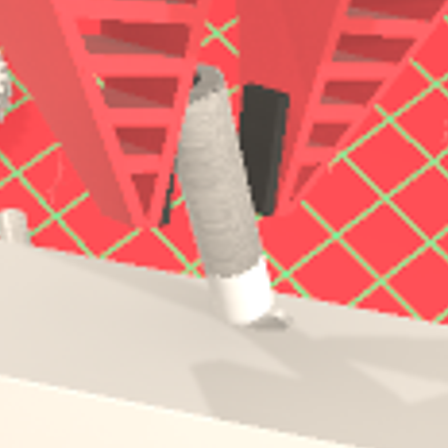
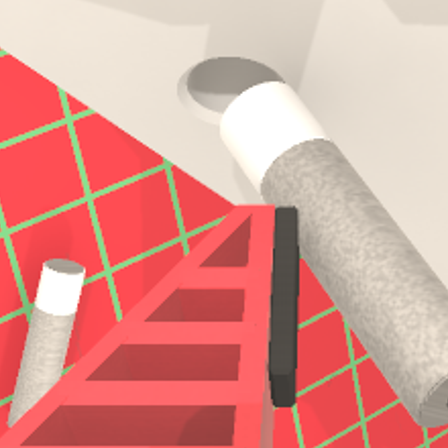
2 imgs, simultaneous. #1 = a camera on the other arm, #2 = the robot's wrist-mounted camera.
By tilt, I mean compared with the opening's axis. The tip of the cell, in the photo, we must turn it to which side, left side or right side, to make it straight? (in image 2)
right
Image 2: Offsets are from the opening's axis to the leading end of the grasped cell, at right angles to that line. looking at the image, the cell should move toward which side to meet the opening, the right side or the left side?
the left side
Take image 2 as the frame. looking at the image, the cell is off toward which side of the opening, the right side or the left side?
the right side
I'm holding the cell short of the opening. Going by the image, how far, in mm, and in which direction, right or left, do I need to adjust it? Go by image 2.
3 mm, left
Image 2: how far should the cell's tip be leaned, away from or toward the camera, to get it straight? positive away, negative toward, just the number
-9.1°
